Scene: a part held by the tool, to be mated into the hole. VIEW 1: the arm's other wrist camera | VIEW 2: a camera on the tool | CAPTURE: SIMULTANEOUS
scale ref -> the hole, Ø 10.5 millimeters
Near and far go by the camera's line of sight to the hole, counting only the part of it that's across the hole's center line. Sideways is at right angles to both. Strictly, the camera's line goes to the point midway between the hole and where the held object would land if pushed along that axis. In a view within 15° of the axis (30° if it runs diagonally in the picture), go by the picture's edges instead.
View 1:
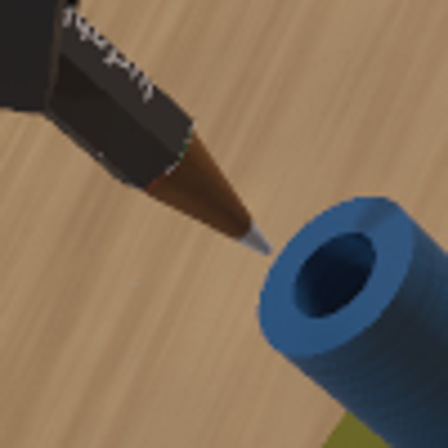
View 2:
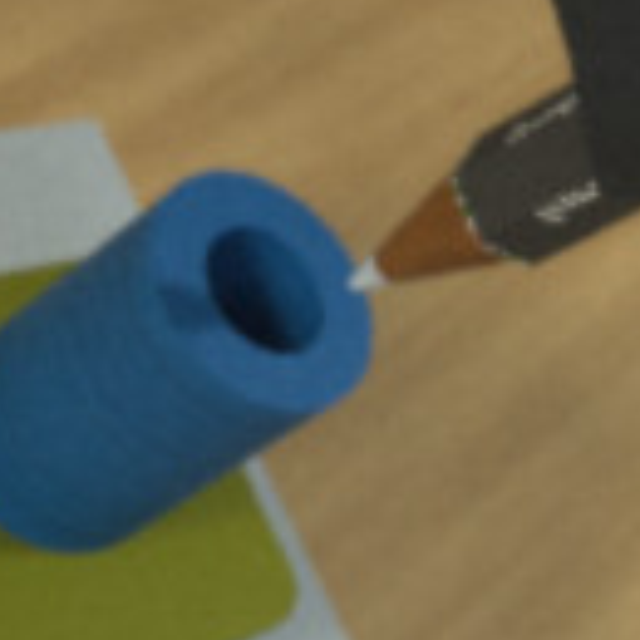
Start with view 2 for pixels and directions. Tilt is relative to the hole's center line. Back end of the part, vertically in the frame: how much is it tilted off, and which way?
4°, down

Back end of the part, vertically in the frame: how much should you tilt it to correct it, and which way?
4°, up

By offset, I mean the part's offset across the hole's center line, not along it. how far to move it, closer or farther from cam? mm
closer, 1.3 mm

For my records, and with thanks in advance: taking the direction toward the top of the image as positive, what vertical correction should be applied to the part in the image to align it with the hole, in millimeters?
+3.3 mm

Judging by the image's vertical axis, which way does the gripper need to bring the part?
Up

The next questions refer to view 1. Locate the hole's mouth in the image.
(333, 275)

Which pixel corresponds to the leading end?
(268, 252)

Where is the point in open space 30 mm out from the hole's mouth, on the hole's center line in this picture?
(147, 104)

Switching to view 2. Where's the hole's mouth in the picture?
(265, 290)

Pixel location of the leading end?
(353, 284)

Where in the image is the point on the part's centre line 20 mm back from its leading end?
(534, 185)

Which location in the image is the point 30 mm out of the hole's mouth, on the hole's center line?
(523, 104)

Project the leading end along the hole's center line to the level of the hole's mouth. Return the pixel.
(303, 319)

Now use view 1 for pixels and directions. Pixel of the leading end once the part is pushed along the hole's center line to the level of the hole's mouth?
(305, 284)
